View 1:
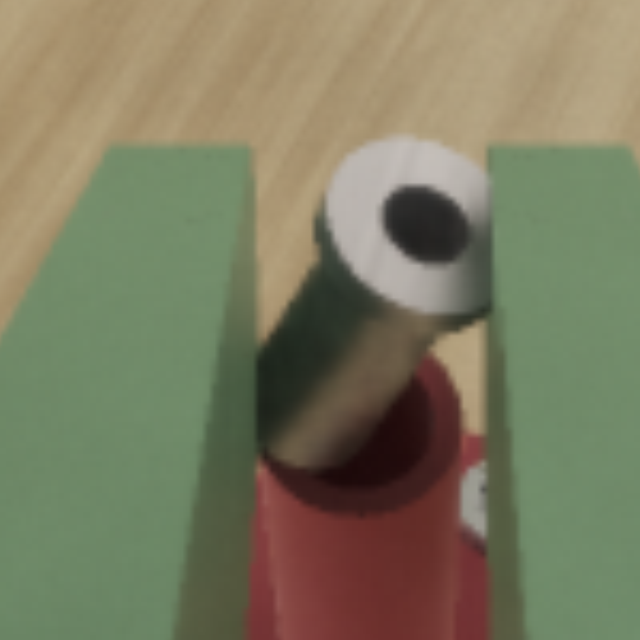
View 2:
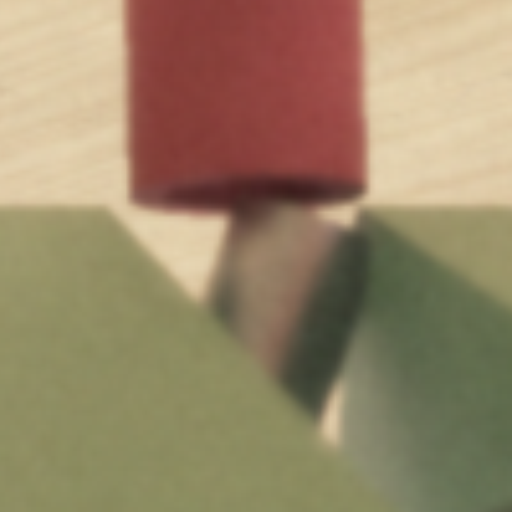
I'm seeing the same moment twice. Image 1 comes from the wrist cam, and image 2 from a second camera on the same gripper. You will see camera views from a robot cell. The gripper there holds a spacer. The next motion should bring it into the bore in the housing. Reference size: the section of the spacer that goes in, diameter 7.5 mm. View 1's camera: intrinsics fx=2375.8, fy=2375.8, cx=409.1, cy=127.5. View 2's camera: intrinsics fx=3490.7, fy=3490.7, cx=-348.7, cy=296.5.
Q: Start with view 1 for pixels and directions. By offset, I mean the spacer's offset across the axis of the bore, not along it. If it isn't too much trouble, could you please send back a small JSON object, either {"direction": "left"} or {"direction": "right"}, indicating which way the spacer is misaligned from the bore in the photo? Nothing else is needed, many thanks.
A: {"direction": "left"}

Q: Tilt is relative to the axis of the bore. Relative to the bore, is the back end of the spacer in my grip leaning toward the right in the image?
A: Yes

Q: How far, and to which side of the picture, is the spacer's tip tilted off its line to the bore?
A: 20° to the left

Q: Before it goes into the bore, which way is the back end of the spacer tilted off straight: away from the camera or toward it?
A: The back end is tilted 2° away from the camera.
